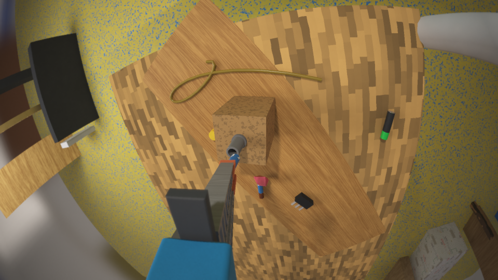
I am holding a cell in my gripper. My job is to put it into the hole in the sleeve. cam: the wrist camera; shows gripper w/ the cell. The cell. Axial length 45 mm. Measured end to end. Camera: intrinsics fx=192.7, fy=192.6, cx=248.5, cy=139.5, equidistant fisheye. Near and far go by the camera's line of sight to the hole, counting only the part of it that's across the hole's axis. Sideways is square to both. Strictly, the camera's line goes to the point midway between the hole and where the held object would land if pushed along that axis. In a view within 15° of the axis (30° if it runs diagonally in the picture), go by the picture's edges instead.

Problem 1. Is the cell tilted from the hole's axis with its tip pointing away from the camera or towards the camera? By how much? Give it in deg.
Unclear from this view: probably between 20° towards and 24° away. I'd look again from closer, or from another side.
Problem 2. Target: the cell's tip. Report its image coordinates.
(235, 157)
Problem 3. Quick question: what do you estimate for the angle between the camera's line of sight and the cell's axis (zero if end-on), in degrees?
31°
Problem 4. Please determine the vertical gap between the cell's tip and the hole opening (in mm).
8.7 mm
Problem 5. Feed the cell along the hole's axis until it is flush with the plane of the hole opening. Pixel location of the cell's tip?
(237, 153)
